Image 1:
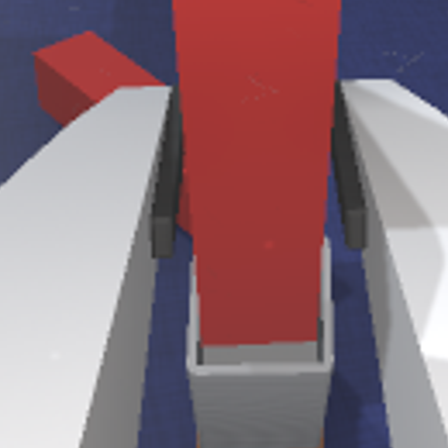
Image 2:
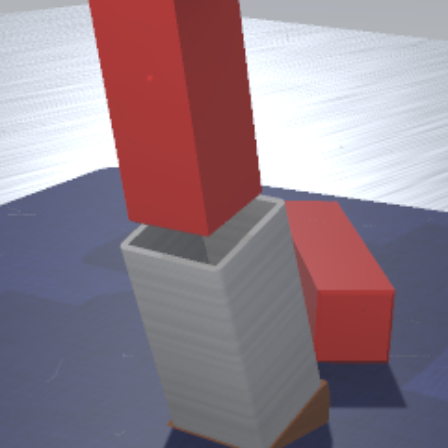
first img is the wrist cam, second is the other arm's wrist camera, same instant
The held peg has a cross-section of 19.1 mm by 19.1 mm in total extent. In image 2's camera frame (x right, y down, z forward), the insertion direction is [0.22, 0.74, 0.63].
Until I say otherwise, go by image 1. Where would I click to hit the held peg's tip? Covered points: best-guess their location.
[257, 294]
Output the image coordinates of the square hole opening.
[261, 301]
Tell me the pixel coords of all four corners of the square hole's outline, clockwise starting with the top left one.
[202, 244], [321, 243], [324, 362], [196, 365]
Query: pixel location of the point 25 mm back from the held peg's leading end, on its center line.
[257, 214]
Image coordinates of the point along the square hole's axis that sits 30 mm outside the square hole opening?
[261, 227]
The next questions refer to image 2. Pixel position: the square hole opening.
[202, 224]
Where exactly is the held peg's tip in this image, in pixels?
[196, 210]
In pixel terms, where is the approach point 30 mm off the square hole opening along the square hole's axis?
[169, 90]
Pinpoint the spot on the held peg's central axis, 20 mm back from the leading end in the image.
[182, 115]
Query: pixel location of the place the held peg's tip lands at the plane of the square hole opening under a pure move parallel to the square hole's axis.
[199, 223]
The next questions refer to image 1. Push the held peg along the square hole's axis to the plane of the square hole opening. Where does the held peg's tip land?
[258, 302]
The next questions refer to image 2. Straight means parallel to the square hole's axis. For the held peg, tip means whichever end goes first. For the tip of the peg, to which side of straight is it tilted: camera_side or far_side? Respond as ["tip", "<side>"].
["tip", "camera_side"]
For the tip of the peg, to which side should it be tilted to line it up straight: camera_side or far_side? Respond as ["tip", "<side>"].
["tip", "far_side"]
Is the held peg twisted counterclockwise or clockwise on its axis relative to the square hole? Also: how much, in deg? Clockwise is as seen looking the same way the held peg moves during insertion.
counterclockwise, 2°
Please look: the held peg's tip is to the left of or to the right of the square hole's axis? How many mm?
left, 0.5 mm
